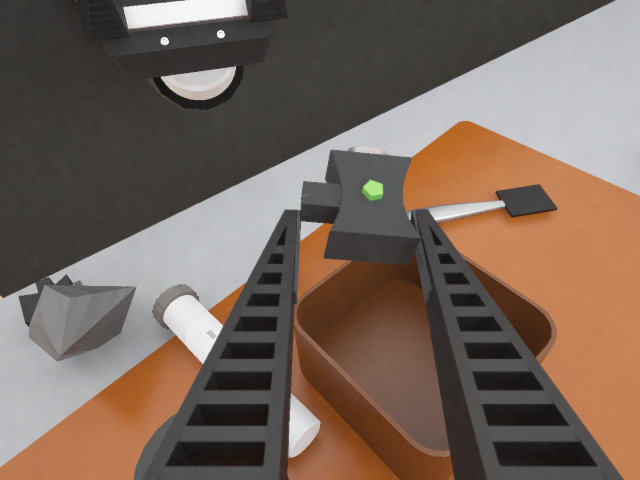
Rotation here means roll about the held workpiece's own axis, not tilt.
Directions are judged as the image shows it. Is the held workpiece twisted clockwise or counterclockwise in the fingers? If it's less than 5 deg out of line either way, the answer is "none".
clockwise
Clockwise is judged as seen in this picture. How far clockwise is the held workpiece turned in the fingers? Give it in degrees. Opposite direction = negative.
7
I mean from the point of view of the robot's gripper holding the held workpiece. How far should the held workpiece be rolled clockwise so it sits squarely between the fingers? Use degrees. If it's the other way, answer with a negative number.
-7
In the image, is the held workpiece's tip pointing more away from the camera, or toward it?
away
